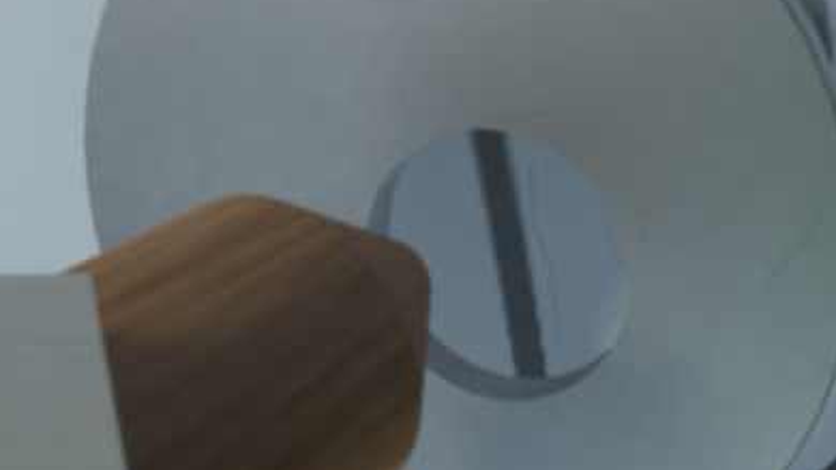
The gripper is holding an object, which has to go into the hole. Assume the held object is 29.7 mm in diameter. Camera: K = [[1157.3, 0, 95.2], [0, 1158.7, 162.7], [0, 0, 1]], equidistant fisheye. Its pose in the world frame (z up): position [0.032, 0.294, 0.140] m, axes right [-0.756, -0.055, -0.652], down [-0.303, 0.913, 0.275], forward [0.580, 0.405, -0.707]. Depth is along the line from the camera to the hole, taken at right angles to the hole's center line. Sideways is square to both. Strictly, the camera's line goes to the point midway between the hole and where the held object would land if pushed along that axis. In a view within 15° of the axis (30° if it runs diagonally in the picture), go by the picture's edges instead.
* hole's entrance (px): (491, 269)
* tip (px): (395, 278)
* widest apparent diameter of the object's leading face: 85 px
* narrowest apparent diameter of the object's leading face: 63 px
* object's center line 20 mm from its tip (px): (264, 364)
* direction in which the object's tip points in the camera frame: [0.74, -0.30, 0.60]
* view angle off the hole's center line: 31 degrees
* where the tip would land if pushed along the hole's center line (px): (451, 235)
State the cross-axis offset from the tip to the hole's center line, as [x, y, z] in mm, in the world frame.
[-5.3, 2.2, 0.0]
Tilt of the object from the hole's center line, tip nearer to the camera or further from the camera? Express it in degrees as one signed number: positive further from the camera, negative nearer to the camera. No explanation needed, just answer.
-7
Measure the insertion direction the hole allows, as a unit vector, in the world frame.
[0.00, 0.00, -1.00]
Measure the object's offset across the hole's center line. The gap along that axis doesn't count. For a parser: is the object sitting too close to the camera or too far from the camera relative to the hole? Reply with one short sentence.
It is too far from the camera.
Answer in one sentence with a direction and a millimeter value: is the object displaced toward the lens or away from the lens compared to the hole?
It is displaced 1.1 mm away from the lens.
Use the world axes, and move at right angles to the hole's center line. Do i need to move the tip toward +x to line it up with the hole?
no
